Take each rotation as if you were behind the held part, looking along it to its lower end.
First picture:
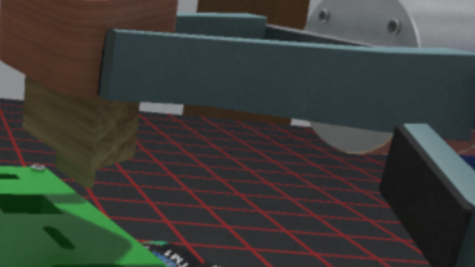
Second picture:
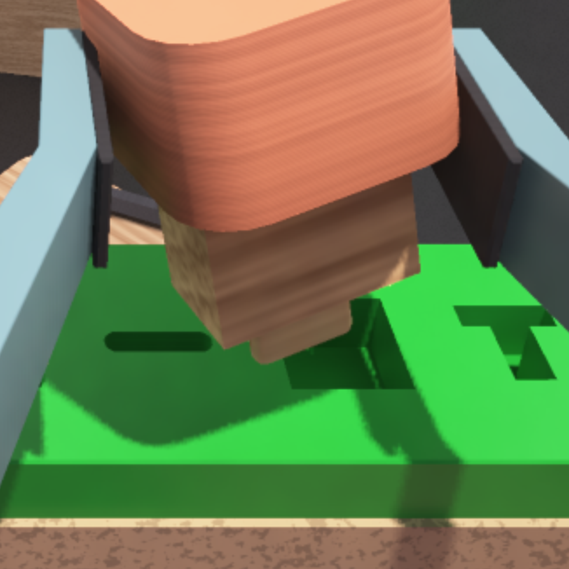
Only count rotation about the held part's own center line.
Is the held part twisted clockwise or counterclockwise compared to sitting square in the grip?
counterclockwise

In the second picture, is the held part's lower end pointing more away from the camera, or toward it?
away
